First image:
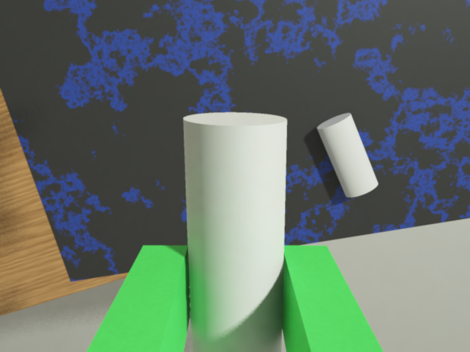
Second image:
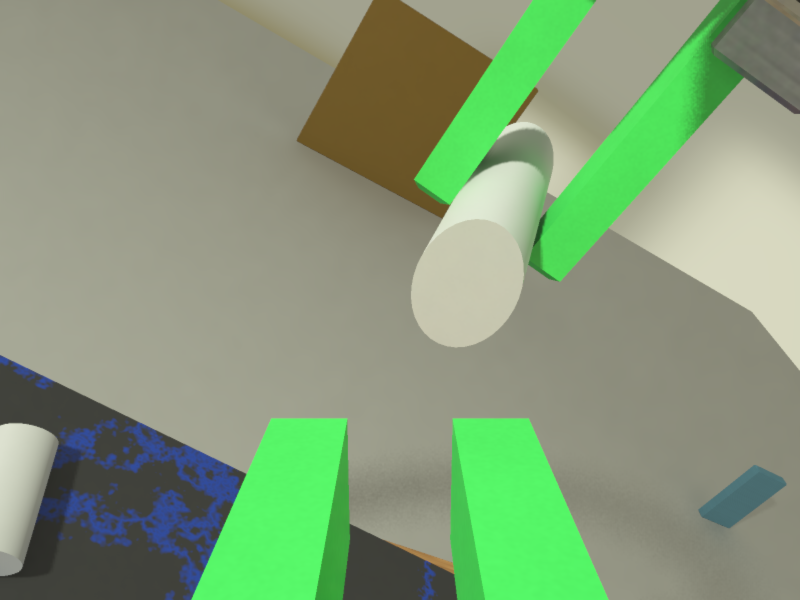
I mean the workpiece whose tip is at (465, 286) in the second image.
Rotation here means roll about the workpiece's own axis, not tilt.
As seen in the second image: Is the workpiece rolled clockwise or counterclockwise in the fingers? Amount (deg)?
Counterclockwise, 11.5°
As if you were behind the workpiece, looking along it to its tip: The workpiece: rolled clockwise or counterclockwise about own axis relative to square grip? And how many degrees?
Clockwise, 11.5°
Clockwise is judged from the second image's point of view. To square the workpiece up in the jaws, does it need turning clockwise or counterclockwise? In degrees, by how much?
Clockwise, 11.5°
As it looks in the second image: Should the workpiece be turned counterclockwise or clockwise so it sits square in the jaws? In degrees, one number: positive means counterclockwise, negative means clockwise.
-11.5
